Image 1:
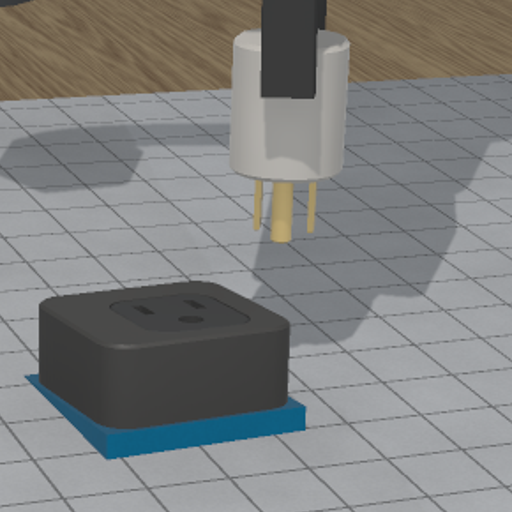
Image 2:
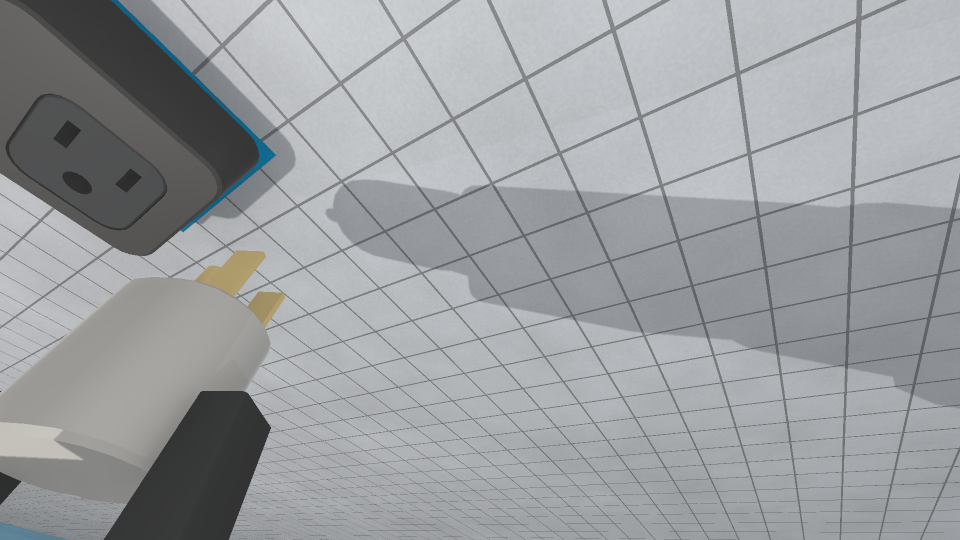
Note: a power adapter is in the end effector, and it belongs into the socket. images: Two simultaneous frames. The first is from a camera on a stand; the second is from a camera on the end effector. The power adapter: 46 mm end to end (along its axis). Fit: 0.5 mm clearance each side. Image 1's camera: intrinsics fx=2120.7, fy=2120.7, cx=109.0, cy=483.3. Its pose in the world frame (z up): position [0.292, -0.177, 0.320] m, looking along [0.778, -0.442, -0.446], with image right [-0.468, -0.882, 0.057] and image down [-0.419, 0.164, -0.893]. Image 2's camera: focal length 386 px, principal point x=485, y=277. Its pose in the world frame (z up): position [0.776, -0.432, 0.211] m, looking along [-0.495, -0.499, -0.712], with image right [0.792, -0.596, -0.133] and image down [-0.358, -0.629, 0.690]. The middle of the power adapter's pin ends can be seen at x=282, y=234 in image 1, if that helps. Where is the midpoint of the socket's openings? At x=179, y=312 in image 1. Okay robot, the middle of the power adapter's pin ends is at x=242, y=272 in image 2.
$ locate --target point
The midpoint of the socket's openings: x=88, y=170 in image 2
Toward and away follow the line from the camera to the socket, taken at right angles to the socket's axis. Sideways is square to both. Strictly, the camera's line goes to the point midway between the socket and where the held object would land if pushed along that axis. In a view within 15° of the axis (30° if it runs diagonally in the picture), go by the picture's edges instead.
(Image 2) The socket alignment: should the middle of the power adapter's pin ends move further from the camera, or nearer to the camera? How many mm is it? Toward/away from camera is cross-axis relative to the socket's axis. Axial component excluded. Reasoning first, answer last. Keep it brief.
Image 2: tip at x=242, y=272, socket at x=88, y=170
Image 1: tip at x=282, y=234, socket at x=179, y=312
Let g be the gap along the axis, d the offset away from image 2's camera, and s the offset downward in image 2
s ≈ 34.7 mm
In image 2 it looks -5.5 mm out along the axis: 0.78 g + 0.61 d - 0.11 s = -5.5
In image 1 it looks 18.7 mm out along the axis: 0.96 g - 0.24 d + 0.12 s = 18.7
Solving: g = 11.0 mm, d = -16.8 mm
=> further, 16.8 mm
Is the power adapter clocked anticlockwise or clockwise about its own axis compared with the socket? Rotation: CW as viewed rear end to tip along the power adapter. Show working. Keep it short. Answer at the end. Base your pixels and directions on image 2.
Across its tip, its midline runs from x=229, y=248 to x=253, y=294
Matched to the socket, that would run from x=214, y=252 to x=267, y=291
So it's rolled about 33° clockwise
=> clockwise
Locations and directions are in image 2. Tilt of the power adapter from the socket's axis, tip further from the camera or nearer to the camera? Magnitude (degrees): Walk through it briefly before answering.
Tip at x=242, y=272
30 mm back along its center line: x=151, y=381
If it were straight, that would be at x=155, y=379
The difference has a component of 3.7 px further from the camera
At about 3.39 px/mm, that's 3.7 / 3.39 = 1.1 mm
Its rear end leans asin(1.1 / 30) = 2° that way, so its tip points nearer to the camera
=> nearer, 2°
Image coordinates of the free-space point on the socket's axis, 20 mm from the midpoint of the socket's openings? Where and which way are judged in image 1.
x=180, y=225
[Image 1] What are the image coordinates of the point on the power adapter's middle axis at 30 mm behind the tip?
x=288, y=107
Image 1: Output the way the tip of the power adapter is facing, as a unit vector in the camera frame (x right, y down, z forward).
[-0.02, 0.93, 0.38]
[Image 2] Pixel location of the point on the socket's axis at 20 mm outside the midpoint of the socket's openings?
x=1, y=216
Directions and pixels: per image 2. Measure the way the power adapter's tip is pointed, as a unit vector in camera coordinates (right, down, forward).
[0.07, -0.66, 0.75]
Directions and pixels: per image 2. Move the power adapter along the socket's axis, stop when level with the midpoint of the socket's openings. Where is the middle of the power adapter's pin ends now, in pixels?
x=263, y=245
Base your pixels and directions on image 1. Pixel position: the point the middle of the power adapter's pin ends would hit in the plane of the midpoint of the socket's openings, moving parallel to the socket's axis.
x=280, y=279
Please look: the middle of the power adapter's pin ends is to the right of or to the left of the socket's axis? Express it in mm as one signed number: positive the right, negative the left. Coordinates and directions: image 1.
23.1
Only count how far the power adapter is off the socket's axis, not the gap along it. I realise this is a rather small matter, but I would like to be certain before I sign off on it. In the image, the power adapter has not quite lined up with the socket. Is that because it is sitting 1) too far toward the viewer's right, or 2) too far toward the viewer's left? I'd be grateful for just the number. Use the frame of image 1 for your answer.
1
